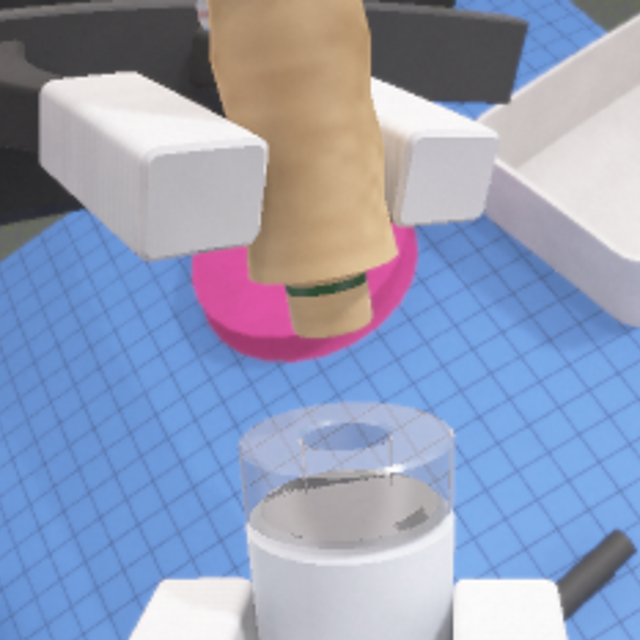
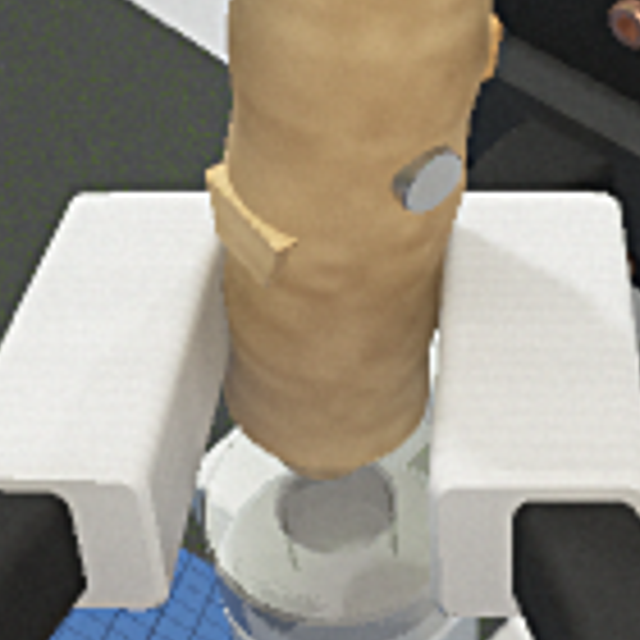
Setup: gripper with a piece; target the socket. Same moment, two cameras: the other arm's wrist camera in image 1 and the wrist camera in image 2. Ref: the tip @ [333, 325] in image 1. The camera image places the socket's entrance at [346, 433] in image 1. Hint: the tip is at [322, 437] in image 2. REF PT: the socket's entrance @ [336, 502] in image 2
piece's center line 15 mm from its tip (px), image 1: [306, 156]
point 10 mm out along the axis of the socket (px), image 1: [342, 324]
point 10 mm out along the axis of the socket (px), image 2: [322, 417]
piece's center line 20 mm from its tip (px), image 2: [340, 223]
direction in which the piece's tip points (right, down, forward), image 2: [-0.15, 0.64, 0.76]
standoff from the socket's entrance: 9.7 mm
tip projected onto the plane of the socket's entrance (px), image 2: [335, 518]
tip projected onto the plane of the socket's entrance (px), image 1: [337, 429]

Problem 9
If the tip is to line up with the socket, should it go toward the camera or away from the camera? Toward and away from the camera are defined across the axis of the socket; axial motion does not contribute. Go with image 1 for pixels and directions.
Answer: toward

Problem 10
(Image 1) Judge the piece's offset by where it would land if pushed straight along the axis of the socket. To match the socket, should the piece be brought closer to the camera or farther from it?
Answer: Closer

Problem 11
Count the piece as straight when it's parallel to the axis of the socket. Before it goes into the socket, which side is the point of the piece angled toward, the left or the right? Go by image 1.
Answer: It's angled toward the right.

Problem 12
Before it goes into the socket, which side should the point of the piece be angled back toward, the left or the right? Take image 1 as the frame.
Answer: It should be angled back toward the left.

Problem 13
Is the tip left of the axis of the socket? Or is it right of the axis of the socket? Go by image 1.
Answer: left

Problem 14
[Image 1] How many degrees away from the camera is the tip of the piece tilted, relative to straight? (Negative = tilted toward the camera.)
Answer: 4°

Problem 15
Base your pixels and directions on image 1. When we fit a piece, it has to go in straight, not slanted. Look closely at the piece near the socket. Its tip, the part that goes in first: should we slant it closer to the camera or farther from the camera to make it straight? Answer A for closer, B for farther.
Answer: A

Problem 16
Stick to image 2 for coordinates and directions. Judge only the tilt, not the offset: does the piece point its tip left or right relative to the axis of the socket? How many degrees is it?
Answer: 8° left

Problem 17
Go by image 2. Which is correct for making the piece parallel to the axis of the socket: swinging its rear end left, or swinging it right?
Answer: left
